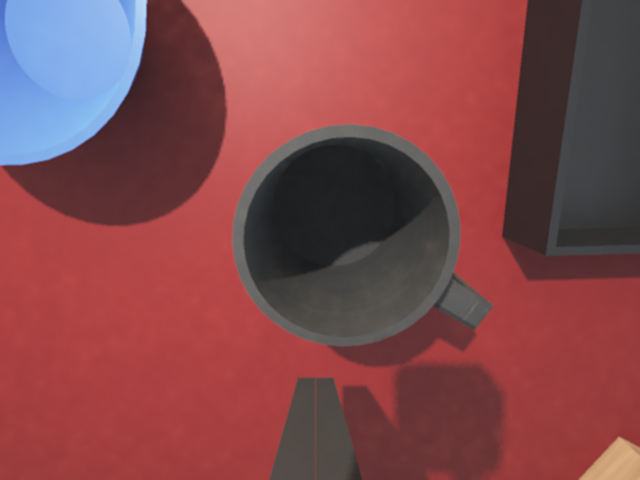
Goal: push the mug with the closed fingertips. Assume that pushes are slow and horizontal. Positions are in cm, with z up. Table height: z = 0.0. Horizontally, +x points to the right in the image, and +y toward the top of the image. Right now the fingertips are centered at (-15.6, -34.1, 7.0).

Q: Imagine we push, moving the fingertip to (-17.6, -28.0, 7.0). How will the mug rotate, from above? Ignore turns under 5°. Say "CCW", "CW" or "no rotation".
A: CW
